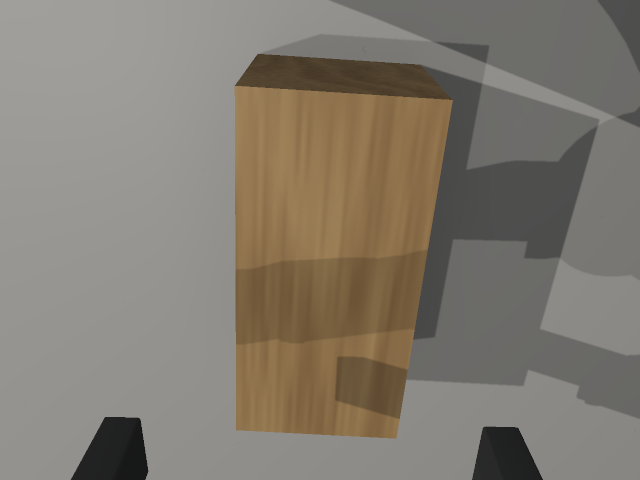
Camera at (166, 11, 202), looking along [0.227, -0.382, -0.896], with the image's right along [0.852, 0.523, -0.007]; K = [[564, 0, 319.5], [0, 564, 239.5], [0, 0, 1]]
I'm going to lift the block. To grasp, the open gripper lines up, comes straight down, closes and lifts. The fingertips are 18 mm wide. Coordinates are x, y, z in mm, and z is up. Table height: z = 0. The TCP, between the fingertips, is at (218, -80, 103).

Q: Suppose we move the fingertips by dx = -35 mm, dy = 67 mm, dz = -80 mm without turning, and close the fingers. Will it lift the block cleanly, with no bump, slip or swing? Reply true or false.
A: true

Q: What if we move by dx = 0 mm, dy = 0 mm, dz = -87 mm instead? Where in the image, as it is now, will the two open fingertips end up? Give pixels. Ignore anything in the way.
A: (210, 269) and (421, 274)

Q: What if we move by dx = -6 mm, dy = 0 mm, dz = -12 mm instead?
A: (136, 401) and (448, 409)

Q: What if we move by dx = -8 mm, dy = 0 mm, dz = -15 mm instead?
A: (133, 390) and (439, 398)

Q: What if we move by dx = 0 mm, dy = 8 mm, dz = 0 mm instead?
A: (158, 424) and (499, 432)
